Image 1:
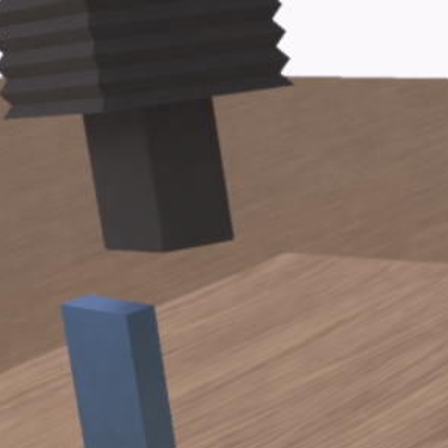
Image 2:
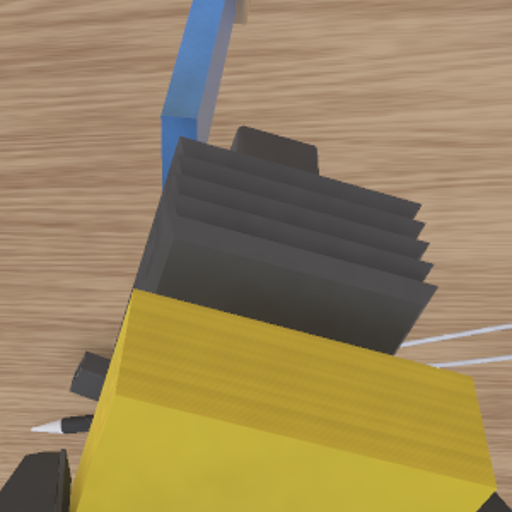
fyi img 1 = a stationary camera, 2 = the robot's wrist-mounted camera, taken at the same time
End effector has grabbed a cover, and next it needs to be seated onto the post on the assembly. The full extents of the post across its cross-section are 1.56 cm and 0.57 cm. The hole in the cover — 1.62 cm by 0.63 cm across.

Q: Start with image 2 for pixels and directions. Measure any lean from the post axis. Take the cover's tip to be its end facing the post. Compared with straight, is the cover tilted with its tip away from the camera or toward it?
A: It's tilted with its tip away from the camera.
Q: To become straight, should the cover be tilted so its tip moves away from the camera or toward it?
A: It should be tilted so its tip moves toward the camera.
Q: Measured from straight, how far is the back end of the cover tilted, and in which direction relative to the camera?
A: 7°, toward the camera
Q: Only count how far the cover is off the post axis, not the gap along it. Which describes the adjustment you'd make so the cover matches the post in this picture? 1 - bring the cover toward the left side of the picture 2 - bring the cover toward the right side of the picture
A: 1
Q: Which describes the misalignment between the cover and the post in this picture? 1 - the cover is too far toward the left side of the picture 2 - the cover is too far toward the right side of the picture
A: 2
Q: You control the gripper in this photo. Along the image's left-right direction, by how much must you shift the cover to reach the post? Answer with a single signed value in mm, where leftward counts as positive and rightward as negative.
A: +13 mm
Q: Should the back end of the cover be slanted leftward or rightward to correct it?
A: It should be slanted leftward.
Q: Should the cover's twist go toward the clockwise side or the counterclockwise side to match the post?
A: counterclockwise
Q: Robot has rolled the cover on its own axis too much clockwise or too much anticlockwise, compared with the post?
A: clockwise
